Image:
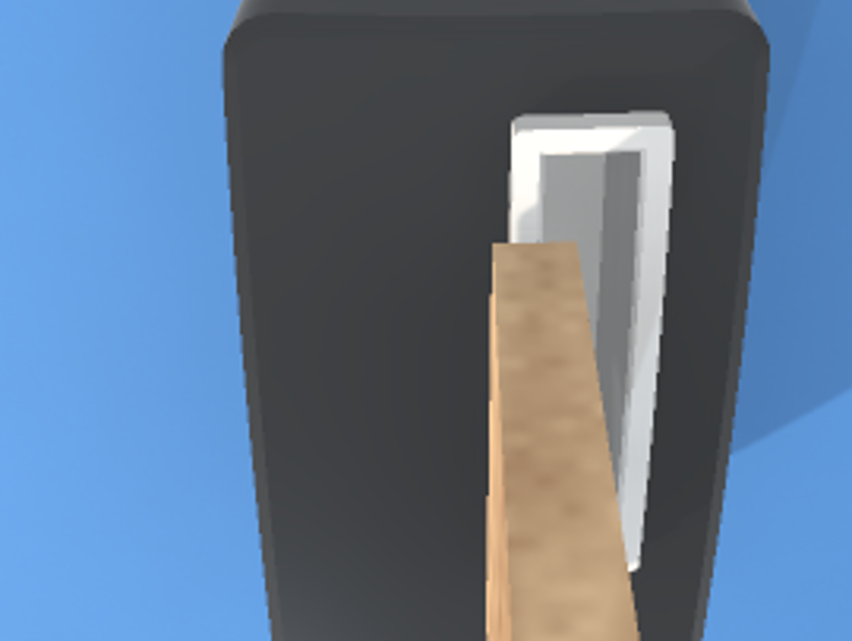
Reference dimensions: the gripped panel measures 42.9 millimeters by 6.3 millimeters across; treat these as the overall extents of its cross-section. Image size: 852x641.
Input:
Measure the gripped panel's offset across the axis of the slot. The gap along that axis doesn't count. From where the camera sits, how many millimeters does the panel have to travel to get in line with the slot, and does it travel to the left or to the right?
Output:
4.9 mm, to the right

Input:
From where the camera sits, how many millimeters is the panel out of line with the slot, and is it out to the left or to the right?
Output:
4.9 mm, to the left

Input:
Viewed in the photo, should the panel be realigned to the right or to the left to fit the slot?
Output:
Right

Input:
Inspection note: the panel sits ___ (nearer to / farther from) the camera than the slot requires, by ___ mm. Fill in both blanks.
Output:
Farther from, 6.0 mm

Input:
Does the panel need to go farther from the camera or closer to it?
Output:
Closer to the camera, by 6.0 mm.
